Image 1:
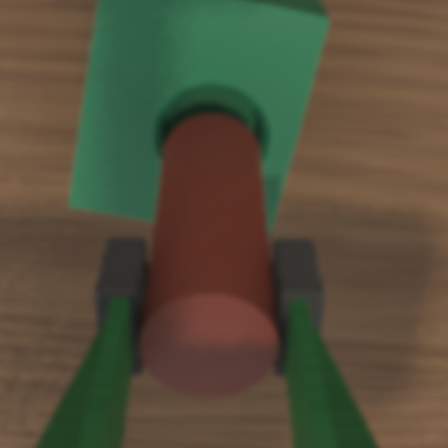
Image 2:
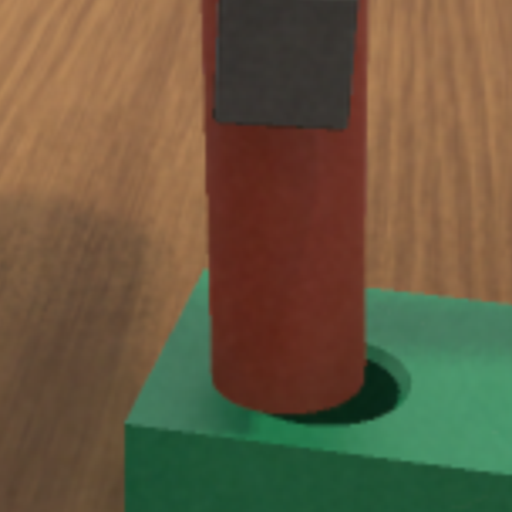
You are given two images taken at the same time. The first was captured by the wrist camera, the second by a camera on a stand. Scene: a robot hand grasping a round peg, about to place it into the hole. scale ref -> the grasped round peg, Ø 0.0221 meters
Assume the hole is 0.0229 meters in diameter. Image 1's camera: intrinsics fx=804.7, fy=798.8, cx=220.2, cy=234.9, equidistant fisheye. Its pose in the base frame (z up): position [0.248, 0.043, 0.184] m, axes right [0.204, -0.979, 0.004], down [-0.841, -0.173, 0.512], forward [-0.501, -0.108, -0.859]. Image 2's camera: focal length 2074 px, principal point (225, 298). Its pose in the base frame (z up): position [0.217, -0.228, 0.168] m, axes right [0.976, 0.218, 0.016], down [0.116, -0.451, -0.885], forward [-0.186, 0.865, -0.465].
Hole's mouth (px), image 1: (211, 137)
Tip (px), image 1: (211, 158)
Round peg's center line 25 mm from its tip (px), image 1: (210, 215)
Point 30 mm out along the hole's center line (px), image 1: (210, 200)
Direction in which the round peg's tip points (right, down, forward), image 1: [0.00, -0.54, 0.84]
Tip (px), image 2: (287, 374)
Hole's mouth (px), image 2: (321, 379)
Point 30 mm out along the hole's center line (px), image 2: (329, 188)
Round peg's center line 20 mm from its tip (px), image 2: (286, 249)
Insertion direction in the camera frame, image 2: [-0.02, 0.89, 0.47]
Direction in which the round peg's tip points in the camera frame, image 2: [0.02, 0.89, 0.46]
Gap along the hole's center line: 1 mm
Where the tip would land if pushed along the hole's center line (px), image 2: (287, 378)
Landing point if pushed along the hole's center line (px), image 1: (211, 157)
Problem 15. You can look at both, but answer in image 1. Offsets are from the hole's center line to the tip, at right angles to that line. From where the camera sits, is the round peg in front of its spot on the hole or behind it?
behind
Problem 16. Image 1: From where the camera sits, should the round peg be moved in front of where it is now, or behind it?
in front
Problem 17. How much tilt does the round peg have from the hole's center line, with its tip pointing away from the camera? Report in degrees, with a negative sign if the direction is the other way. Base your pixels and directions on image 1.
-2
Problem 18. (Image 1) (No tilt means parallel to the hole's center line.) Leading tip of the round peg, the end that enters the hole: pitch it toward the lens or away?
Away
